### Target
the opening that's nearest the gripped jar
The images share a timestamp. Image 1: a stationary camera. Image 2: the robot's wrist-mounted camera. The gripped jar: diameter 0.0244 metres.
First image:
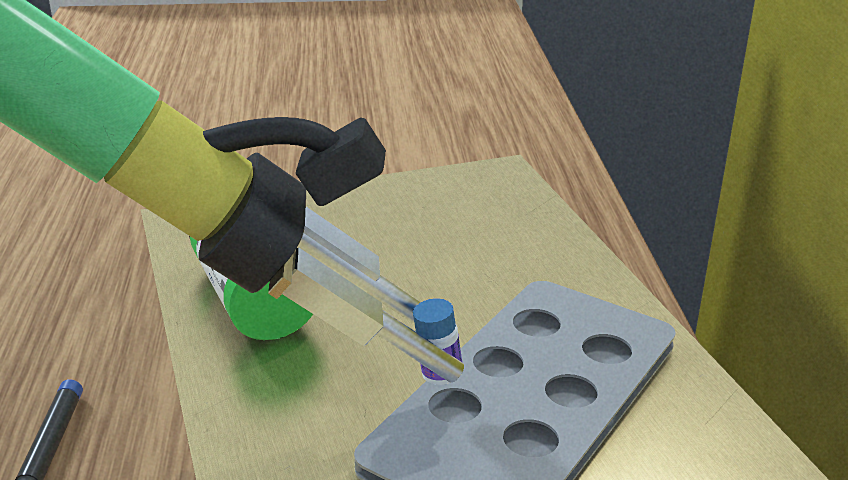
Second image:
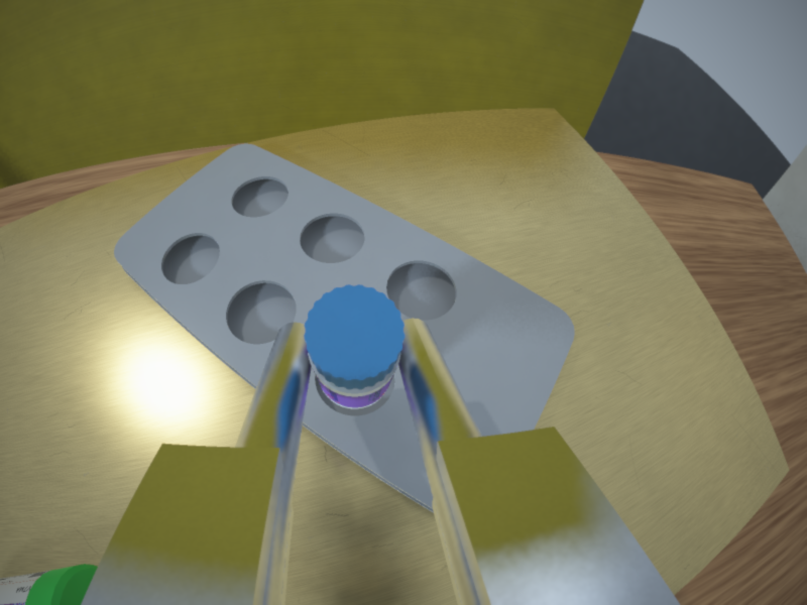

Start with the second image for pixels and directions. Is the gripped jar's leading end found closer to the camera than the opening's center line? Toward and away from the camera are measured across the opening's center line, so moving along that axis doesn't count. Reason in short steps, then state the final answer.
The second image: lower end at (354, 373), opening at (354, 377)
The first image: lower end at (443, 373), opening at (455, 405)
Let g be the gap along the axis, d the offset away from the second image's camera, and s the offset to the right in the second image
s ≈ -0.1 mm
In the second image it looks 1.1 mm out along the axis: 0.34 g + 0.94 d = 1.1
In the first image it looks 17.9 mm out along the axis: 0.77 g + 0.07 d - 0.64 s = 17.9
Solving: g = 23.8 mm, d = -7.5 mm
Final answer: Yes
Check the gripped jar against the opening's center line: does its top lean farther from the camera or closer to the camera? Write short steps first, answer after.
Lower end at (354, 373)
30 mm back along its center line: (354, 349)
If it were straight, that would be at (353, 334)
The difference has a component of 14.5 px closer to the camera
At about 3.38 px/mm, that's 14.5 / 3.38 = 4.3 mm
Its top leans asin(4.3 / 30) = 8° that way, so its lower end points farther from the camera
Final answer: Closer
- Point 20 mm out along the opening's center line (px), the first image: (455, 378)
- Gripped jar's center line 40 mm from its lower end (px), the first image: (434, 318)
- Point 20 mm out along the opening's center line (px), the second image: (354, 357)
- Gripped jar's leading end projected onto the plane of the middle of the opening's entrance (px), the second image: (355, 395)
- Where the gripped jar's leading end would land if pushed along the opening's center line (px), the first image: (442, 405)
